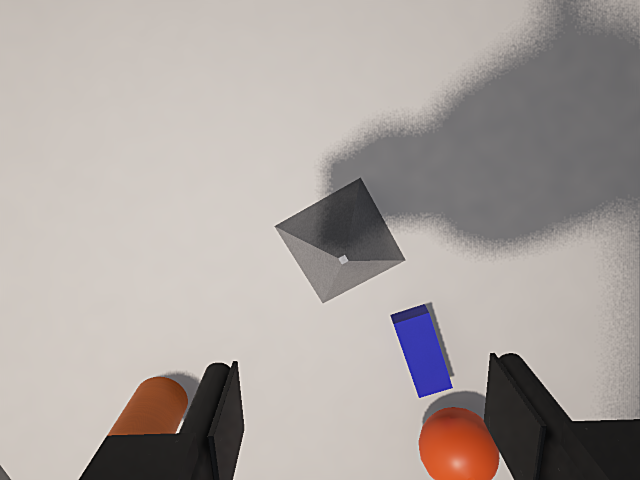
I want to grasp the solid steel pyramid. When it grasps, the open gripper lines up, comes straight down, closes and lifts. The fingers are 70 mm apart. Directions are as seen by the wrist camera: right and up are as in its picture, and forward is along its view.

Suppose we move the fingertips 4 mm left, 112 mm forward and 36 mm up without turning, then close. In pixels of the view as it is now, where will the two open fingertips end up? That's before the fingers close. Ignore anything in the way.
(272, 255) and (400, 251)

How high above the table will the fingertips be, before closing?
18 mm

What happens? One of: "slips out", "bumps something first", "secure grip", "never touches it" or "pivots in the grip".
slips out
